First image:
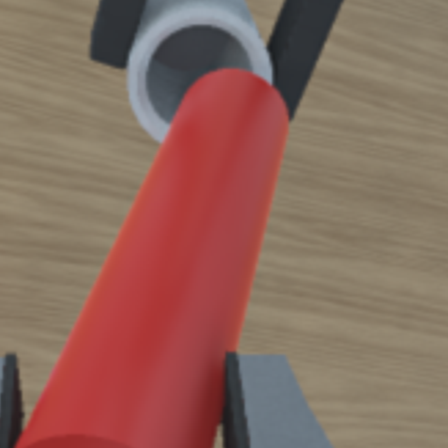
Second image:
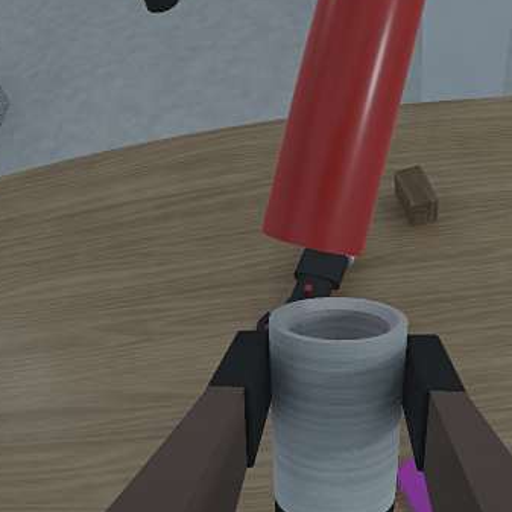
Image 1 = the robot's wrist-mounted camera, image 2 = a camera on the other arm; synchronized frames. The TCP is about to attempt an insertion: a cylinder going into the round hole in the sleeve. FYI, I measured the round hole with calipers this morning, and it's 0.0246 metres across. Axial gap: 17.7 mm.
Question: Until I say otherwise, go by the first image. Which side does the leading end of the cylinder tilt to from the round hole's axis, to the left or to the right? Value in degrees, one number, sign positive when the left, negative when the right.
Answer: -13.9
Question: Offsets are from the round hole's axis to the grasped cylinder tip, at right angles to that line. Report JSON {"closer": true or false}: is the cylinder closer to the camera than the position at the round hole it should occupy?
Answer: {"closer": false}
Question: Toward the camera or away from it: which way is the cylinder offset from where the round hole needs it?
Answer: Away
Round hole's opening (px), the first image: x=200, y=83
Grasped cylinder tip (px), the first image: x=233, y=124
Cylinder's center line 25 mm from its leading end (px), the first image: x=215, y=175
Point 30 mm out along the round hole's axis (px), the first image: x=211, y=133
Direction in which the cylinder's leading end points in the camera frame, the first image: [0.18, -0.63, 0.76]
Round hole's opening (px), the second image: x=338, y=317
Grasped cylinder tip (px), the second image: x=311, y=242
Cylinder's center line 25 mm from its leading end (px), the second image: x=337, y=135
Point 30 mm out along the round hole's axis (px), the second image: x=340, y=189
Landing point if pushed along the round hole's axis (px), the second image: x=311, y=316
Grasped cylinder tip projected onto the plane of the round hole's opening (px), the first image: x=224, y=96
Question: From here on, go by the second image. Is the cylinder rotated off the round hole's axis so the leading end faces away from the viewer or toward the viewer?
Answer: Toward
